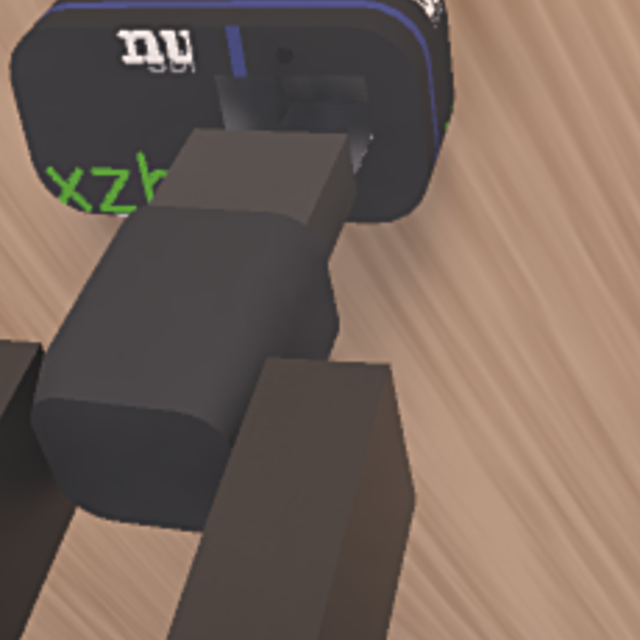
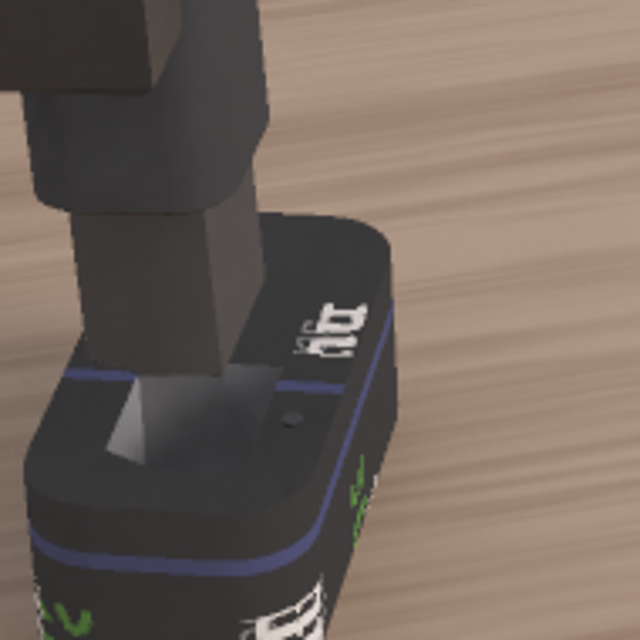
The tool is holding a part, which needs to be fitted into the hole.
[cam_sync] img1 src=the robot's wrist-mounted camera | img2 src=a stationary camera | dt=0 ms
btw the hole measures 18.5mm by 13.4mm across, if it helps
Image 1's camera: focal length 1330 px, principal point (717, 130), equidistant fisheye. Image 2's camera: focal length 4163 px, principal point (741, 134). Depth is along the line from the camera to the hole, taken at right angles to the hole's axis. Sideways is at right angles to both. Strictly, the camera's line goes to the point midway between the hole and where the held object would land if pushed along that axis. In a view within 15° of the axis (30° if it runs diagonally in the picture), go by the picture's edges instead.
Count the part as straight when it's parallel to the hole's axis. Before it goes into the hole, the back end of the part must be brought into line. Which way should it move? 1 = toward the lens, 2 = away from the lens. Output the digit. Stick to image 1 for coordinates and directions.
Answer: 1

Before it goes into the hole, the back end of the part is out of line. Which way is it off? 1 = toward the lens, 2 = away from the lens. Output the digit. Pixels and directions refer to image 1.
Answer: 2

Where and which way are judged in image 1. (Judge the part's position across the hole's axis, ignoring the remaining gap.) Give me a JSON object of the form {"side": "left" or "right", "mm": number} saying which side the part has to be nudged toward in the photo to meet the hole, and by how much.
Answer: {"side": "left", "mm": 1.1}

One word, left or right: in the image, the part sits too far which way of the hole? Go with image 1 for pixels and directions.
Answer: right

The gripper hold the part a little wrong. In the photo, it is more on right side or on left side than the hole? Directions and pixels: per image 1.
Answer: Right side
